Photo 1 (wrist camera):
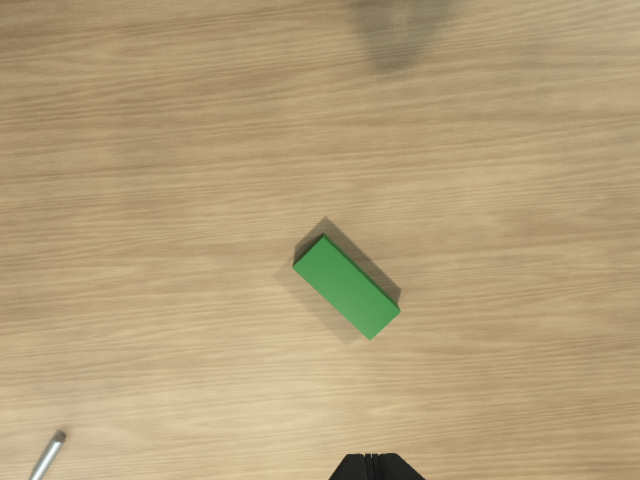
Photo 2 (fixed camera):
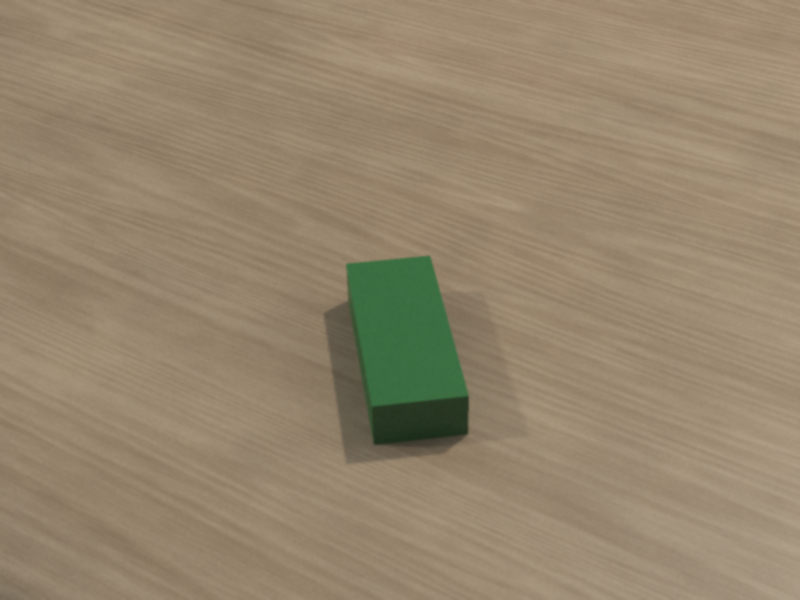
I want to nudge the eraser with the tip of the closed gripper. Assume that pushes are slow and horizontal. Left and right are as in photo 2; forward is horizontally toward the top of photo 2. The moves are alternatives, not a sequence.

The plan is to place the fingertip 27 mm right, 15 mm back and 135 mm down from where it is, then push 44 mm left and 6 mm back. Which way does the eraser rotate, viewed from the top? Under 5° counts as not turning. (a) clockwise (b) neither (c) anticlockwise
a

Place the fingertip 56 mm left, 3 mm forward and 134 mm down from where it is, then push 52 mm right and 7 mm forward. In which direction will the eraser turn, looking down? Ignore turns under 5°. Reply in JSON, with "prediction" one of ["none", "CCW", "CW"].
{"prediction": "CW"}

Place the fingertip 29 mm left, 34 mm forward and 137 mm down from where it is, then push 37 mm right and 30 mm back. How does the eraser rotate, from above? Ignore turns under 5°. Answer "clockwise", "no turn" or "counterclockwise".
clockwise

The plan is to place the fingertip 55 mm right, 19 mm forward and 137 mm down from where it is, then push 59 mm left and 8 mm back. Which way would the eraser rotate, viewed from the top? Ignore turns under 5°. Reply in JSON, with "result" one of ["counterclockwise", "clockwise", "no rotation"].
{"result": "counterclockwise"}

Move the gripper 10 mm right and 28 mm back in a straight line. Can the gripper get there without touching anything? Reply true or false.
true

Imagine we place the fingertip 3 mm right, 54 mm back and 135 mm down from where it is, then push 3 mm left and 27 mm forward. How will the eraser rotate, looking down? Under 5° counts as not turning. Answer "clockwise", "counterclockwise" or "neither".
neither

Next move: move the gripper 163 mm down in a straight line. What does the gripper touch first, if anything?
The eraser

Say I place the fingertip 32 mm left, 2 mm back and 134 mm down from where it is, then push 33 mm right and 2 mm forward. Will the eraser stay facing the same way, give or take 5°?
No.

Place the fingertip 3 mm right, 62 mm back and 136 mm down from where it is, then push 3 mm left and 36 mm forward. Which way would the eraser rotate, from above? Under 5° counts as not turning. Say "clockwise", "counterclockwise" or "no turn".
no turn
